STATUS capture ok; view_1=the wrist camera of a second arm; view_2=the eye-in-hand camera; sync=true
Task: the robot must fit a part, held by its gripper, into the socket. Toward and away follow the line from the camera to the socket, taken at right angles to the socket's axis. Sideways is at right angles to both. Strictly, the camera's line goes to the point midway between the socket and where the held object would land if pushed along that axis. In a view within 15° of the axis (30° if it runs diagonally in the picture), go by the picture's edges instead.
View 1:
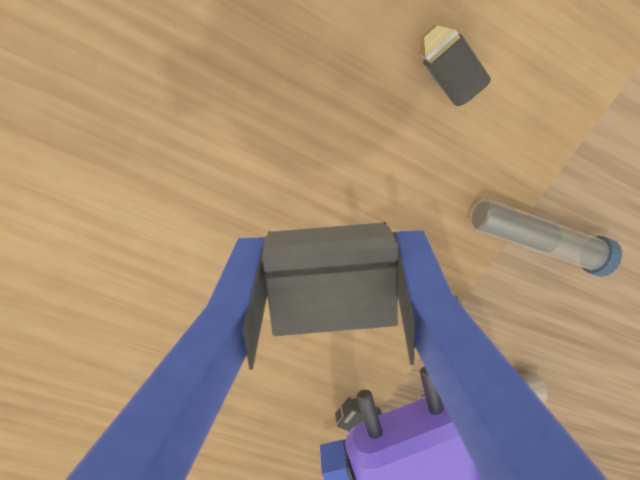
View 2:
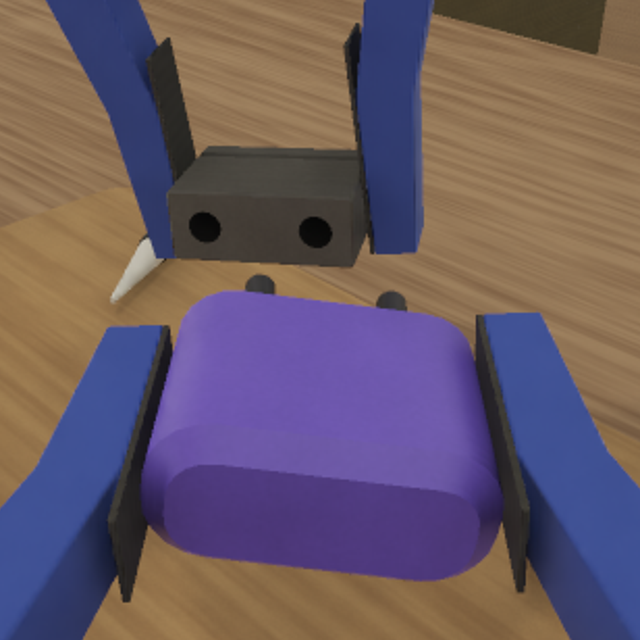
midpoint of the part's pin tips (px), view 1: (395, 381)
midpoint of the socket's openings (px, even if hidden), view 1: (333, 318)
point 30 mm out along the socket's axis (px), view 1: (339, 406)
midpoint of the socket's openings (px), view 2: (259, 229)
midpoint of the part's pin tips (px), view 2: (326, 294)
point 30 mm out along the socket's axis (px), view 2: (204, 316)
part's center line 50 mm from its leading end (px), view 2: (321, 523)
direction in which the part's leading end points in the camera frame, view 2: [0.02, -0.49, 0.87]
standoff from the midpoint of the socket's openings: 22.3 mm
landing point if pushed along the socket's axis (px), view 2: (354, 231)
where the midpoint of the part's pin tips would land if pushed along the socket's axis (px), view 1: (395, 314)

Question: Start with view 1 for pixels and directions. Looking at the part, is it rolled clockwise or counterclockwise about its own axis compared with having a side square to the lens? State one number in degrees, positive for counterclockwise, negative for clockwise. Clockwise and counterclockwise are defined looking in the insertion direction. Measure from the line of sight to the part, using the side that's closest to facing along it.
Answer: -10.6

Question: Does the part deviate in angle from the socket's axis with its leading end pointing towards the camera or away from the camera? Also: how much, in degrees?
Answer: towards, 1.8 deg

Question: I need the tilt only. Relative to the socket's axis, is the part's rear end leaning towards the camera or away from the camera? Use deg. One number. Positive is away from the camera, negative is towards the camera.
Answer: 1.8

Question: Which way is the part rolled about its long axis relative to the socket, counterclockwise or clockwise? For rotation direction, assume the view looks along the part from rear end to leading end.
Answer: clockwise

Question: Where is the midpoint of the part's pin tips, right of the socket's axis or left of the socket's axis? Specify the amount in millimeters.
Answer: right, 15.9 mm

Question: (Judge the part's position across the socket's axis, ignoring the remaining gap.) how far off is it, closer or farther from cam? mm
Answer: farther, 1.2 mm

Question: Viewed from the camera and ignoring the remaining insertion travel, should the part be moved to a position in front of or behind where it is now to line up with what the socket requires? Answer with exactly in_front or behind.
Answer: in_front

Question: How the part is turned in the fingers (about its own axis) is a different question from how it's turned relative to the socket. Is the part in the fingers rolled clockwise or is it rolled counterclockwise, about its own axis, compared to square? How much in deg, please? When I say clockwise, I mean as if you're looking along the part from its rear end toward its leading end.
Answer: clockwise, 10.4 deg
